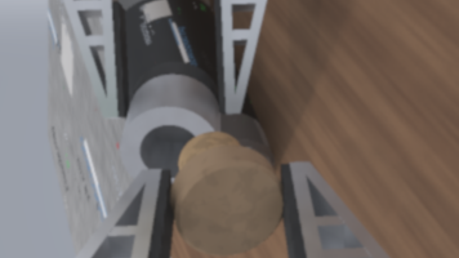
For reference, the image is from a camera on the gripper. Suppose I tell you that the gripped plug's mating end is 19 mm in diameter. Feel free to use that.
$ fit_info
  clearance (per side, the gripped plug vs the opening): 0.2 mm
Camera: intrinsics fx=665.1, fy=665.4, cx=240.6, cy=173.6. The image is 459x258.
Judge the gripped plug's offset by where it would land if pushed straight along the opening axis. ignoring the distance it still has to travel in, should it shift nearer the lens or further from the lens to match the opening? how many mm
further from the lens, 17 mm
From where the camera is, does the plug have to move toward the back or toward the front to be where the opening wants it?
back
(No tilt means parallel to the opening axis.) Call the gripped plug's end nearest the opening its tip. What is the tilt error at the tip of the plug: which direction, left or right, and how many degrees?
Left, 12°
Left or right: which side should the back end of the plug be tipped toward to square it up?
Left
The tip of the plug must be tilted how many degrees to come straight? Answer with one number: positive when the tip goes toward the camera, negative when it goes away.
+2°
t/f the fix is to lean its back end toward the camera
false
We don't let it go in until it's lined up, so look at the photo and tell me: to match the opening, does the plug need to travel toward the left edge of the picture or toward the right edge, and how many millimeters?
Toward the left edge, 12 mm
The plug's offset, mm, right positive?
12 mm
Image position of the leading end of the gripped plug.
[211, 161]
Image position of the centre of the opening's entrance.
[170, 152]
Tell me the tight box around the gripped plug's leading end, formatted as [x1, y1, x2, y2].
[178, 131, 243, 189]
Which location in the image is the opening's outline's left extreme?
[139, 149]
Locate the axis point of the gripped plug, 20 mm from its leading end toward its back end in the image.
[227, 201]
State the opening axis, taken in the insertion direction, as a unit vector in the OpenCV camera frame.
[-0.03, -0.52, 0.85]
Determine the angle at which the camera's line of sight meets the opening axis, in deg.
30°
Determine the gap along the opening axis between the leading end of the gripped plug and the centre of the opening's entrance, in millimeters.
32 mm
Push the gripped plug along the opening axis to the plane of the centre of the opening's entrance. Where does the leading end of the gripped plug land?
[212, 108]
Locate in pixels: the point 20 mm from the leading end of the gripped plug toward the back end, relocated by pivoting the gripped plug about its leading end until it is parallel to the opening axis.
[210, 203]
